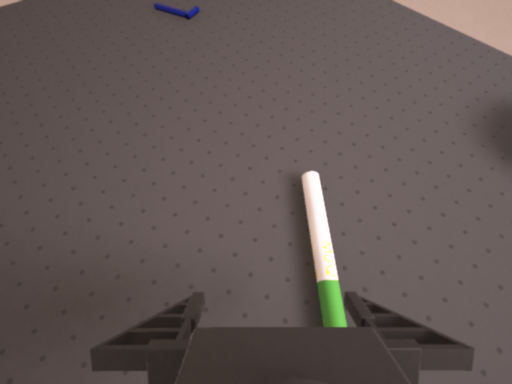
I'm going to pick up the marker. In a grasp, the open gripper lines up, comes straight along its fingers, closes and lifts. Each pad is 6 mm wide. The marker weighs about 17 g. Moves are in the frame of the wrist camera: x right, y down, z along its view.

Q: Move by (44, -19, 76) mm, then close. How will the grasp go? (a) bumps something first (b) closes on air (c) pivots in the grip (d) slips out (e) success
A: e

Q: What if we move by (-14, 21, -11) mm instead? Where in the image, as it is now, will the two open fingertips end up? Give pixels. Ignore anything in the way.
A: (175, 346) and (325, 346)

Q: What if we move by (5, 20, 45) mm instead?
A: (223, 302) and (331, 302)

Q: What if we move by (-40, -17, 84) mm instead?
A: (176, 241) and (267, 241)

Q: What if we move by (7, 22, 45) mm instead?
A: (226, 304) and (334, 304)

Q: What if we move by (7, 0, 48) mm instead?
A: (226, 273) and (332, 273)

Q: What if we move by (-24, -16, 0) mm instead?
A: (162, 271) and (301, 270)

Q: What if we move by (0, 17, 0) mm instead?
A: (204, 328) and (343, 327)
